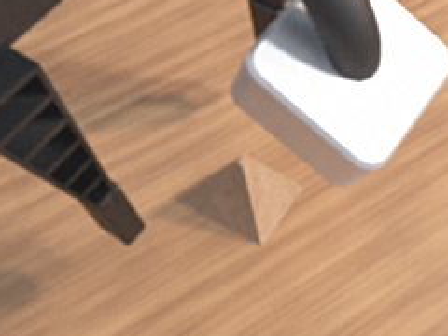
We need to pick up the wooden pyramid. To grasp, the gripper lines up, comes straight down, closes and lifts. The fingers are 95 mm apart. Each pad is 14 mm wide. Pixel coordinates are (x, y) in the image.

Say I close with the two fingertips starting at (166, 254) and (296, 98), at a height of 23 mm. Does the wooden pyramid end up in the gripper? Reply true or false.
true
